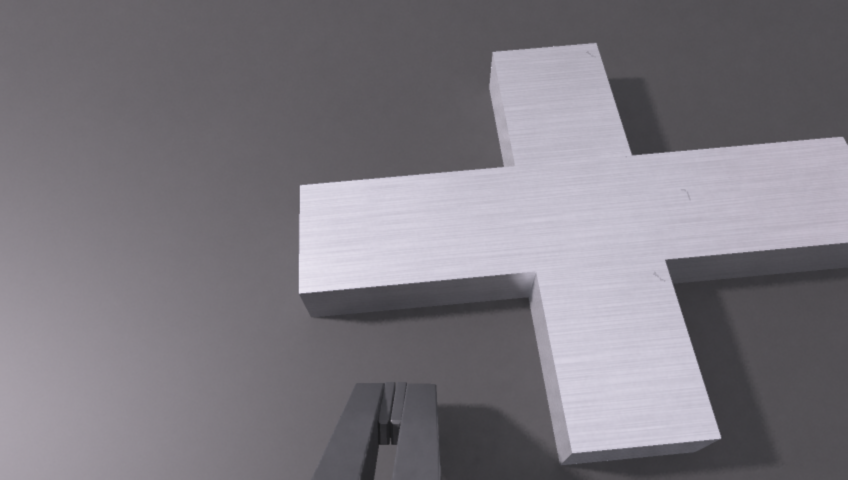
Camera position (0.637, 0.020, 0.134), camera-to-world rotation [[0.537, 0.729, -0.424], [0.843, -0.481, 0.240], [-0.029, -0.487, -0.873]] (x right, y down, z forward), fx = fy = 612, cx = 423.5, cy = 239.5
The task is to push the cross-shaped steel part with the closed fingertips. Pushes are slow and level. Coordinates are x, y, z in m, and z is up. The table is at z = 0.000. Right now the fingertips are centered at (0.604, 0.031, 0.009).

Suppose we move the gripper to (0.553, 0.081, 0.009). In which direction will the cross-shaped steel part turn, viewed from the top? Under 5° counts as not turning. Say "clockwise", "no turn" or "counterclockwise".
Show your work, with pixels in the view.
The push goes from (396, 392) to (461, 122).
In the view, it goes mostly up.
The center of mass is at (580, 225). Projected to the push's height, it's at (582, 220).
The push's line passes left of the center of mass.
Pushing up, left of the center of mass, turns it clockwise.
Answer: clockwise

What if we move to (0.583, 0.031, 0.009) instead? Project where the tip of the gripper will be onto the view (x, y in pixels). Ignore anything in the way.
(347, 314)

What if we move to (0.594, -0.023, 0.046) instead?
(12, 468)

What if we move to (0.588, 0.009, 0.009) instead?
(268, 383)
